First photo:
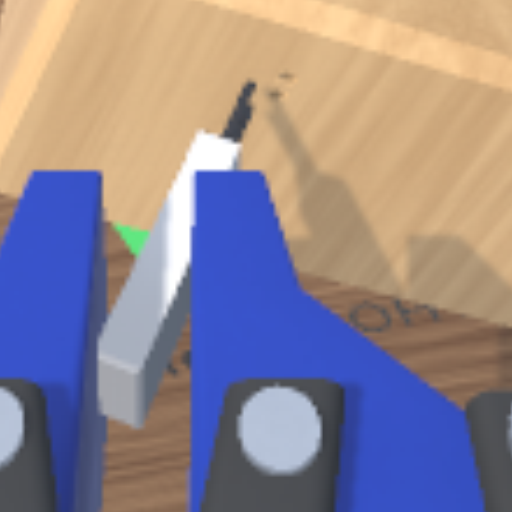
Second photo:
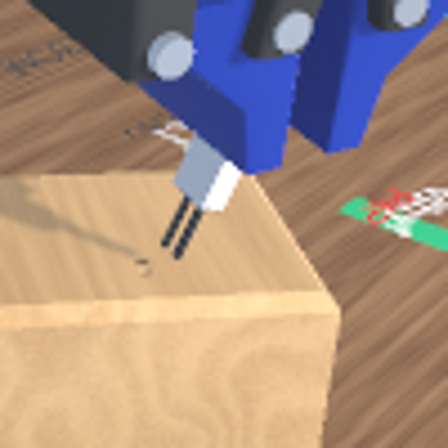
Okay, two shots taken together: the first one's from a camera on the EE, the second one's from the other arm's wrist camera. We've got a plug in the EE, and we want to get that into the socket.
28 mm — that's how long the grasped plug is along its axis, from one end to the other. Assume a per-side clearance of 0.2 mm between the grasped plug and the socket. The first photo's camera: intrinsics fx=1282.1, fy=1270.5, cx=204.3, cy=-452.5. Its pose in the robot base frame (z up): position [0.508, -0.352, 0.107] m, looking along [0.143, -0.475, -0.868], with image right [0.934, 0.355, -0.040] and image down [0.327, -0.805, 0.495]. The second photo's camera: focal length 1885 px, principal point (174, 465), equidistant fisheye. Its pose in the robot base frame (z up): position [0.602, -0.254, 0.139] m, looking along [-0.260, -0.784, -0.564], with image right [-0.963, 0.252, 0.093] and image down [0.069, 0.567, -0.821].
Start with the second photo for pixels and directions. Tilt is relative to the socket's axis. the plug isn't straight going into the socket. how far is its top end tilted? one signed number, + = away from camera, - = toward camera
+6°

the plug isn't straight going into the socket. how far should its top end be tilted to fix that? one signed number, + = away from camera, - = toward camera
-6°

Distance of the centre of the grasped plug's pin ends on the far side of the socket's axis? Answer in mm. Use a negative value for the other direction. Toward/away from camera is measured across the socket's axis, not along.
0.8

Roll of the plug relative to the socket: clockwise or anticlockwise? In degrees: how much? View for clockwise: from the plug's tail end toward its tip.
Hard to tell from this view: somewhere between 6° clockwise and 30° anticlockwise. I'd look again from closer, or from another side.

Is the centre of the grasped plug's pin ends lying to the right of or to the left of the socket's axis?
right

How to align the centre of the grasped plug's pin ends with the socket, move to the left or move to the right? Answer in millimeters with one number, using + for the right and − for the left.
-3.0

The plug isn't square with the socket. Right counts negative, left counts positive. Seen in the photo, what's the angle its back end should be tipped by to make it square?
19°

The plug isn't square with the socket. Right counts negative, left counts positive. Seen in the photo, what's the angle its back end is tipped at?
-19°
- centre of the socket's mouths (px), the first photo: (282, 87)
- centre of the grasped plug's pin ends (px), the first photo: (250, 95)
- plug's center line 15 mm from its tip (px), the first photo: (186, 237)
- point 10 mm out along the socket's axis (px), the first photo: (284, 193)
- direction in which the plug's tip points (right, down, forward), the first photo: [0.36, -0.35, 0.86]
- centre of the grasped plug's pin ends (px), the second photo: (169, 252)
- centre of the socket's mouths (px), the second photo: (143, 266)
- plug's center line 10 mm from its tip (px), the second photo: (205, 180)
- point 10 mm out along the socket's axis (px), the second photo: (150, 190)
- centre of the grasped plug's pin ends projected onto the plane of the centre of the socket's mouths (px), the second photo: (168, 265)
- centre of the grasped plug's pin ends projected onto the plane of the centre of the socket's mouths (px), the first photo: (250, 77)

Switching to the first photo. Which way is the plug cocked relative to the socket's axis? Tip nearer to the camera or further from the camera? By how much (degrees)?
8° further

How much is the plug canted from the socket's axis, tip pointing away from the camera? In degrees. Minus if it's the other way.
8
